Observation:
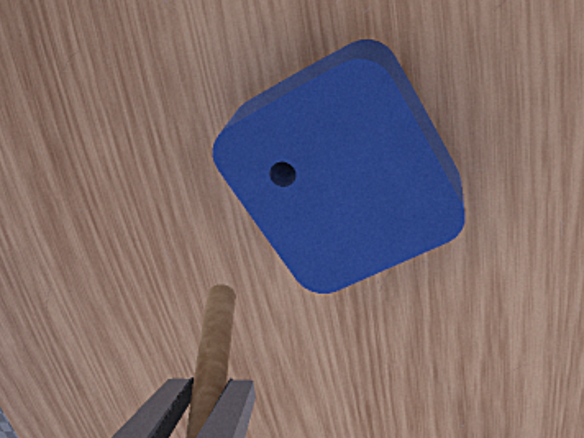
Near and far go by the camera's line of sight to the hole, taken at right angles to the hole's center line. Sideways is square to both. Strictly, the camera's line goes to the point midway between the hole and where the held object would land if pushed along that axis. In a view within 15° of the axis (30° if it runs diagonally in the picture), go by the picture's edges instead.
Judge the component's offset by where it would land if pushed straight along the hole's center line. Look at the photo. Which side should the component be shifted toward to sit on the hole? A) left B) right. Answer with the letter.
B

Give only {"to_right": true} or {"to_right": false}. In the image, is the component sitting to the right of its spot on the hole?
{"to_right": false}

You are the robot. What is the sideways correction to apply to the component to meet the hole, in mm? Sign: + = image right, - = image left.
+2.3 mm

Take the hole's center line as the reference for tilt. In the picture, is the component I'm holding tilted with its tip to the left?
Yes

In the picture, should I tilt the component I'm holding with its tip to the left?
No

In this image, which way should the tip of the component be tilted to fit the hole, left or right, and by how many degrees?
Right, 9 degrees

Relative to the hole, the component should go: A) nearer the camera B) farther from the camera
A

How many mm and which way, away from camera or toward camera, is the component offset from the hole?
9.1 mm away from the camera.
